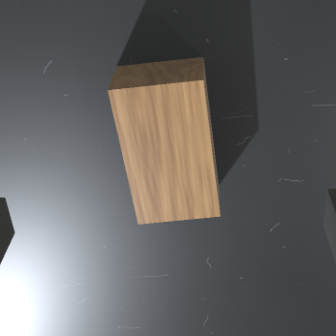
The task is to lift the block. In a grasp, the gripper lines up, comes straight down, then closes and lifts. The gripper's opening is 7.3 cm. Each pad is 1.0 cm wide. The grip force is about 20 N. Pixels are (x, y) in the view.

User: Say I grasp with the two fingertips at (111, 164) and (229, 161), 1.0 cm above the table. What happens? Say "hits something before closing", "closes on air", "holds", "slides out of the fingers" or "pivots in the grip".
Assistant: holds
